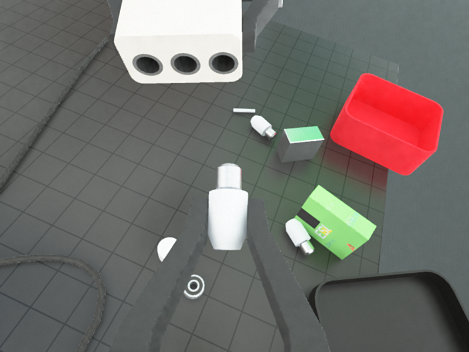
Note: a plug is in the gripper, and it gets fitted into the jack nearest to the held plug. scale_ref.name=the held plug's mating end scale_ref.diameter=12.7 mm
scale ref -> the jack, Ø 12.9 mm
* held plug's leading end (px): [229, 166]
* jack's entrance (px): [223, 63]
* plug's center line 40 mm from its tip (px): [227, 247]
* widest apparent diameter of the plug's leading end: 17 px
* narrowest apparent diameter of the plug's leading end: 5 px
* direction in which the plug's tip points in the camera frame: [0.02, -0.96, 0.27]
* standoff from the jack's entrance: 61 mm
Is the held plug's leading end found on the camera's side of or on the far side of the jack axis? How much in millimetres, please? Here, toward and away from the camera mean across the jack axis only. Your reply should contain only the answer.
far side, 6 mm
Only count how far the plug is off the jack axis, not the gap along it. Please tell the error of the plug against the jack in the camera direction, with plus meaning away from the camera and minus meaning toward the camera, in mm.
+6 mm
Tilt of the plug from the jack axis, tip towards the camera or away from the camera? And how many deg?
towards, 7.8°
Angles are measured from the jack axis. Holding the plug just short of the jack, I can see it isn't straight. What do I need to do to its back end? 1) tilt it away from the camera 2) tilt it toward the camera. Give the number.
2
